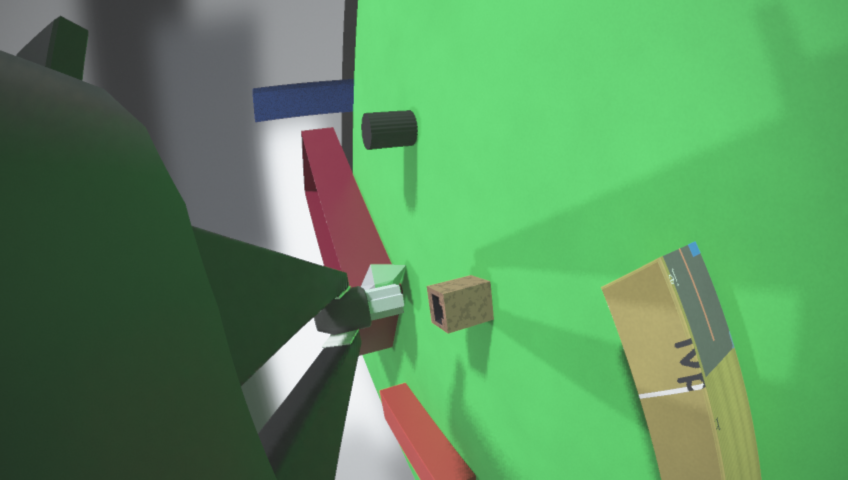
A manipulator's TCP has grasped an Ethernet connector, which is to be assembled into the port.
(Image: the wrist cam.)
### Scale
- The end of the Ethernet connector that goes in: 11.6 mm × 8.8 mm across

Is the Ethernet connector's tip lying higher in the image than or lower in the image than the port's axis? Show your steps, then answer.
Tip at (399,298), port at (436,309)
Gap along the axis ≈ 11.5 mm
Pushed straight in, it lands at (424,292)
Its miss has a component of 19.8 px toward the top of the picture
Scale that way ≈ 2.38 px/mm
Offset = 19.8 / 2.38 = 8.3 mm
Answer: Higher

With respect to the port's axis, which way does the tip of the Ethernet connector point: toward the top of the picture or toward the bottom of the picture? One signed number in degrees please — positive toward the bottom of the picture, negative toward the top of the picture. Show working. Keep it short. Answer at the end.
Tip at (399,298)
30 mm back along its center line: (329,313)
If it were straight, that would be at (329,314)
The difference has a component of 0.8 px toward the top of the picture
At about 2.49 px/mm, that's 0.8 / 2.49 = 0.3 mm
Its tail end leans asin(0.3 / 30) = 1° that way, so its tip points toward the bottom of the picture
Answer: 1

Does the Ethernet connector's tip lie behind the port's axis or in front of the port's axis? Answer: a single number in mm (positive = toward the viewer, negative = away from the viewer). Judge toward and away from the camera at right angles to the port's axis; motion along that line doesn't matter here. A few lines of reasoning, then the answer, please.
Tip at (399,298), port at (436,309)
Gap along the axis ≈ 11.5 mm
Pushed straight in, it lands at (424,292)
Its miss has a component of 7.8 px away from the viewer
Scale that way ≈ 0.85 px/mm
Offset = 7.8 / 0.85 = 9.2 mm
Answer: -9.2
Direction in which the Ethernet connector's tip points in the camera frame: [0.91, -0.16, 0.38]
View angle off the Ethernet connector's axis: 73°
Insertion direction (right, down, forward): [0.91, -0.18, 0.37]
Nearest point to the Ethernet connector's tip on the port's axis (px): (410,316)
